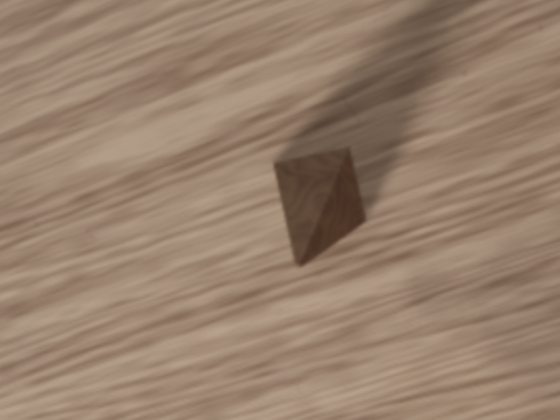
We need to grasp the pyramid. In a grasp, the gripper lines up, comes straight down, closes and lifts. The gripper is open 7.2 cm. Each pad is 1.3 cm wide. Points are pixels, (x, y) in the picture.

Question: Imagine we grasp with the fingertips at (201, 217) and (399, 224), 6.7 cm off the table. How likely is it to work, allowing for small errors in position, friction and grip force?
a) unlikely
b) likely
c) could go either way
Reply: c
